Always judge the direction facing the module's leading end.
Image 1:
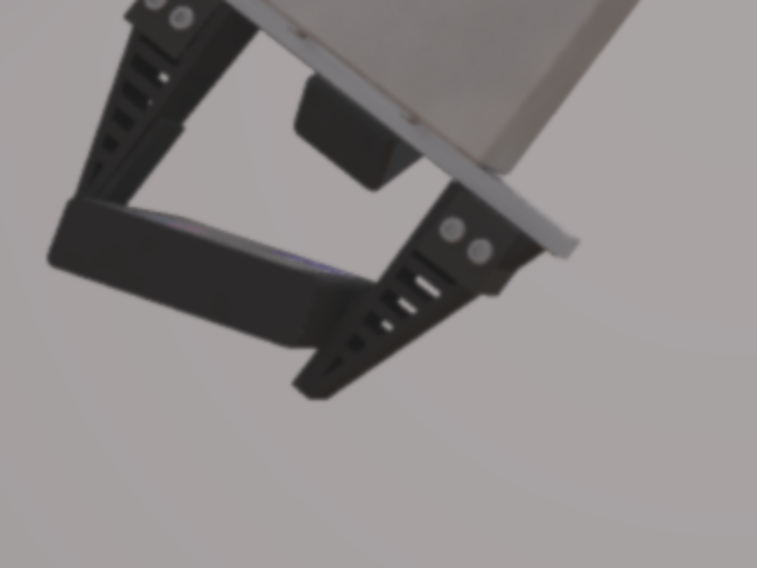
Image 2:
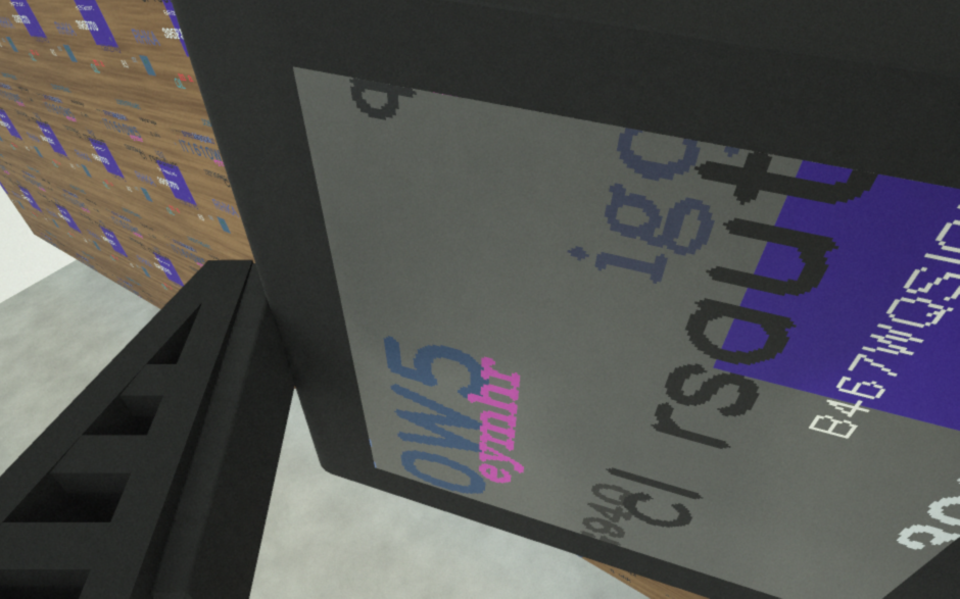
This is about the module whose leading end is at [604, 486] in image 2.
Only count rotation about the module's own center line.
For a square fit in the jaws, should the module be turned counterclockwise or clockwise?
Clockwise

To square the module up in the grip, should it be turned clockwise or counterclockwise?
Clockwise
